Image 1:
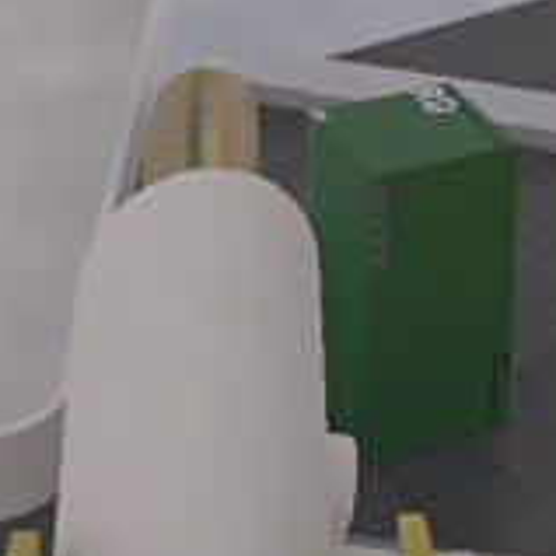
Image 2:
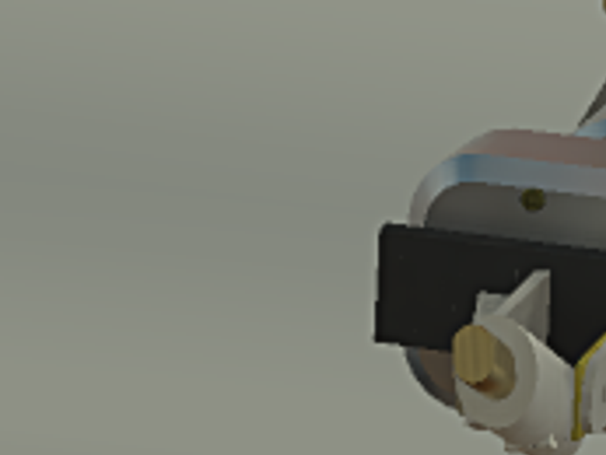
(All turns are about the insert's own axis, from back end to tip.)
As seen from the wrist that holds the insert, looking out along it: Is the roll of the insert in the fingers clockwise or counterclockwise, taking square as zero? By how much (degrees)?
Clockwise, 14°
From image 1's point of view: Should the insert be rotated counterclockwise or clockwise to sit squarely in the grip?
Counterclockwise
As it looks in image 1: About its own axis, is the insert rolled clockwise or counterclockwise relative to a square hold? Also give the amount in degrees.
Clockwise, 14°
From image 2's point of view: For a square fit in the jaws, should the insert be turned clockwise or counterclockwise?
Clockwise
